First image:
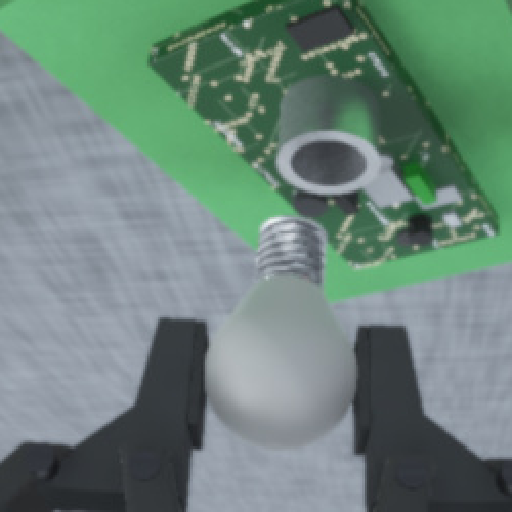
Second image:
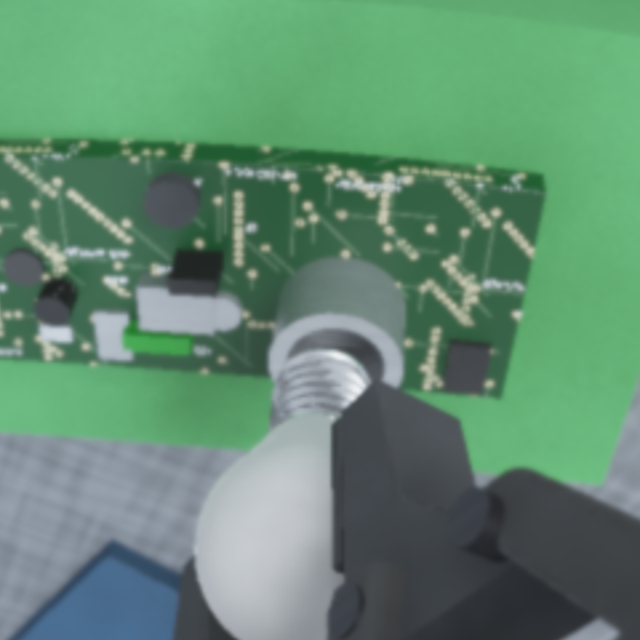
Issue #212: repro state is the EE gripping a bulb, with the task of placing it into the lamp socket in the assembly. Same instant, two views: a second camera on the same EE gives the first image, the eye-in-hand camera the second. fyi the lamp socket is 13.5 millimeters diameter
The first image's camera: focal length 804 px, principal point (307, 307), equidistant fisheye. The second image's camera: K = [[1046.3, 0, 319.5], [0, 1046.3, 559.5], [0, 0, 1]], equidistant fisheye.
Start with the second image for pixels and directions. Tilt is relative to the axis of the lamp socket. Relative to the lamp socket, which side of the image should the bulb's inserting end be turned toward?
Right
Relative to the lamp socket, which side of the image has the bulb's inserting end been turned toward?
Left
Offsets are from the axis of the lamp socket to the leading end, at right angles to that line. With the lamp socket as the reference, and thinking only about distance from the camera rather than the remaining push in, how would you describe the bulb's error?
Closer to the camera than the target
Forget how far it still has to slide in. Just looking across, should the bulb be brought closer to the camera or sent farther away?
farther away
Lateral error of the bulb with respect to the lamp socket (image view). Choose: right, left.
Left
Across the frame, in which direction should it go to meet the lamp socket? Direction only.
right
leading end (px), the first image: (293, 233)
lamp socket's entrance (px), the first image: (328, 164)
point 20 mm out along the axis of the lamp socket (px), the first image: (325, 262)
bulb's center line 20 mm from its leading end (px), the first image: (284, 337)
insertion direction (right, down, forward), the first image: [0.04, -0.89, 0.46]
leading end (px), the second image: (322, 384)
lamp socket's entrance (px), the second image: (335, 366)
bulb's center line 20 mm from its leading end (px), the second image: (313, 504)
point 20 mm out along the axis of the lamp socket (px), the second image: (323, 474)
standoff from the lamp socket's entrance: 11.8 mm
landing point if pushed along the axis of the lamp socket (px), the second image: (330, 325)
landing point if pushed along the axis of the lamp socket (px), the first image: (296, 178)
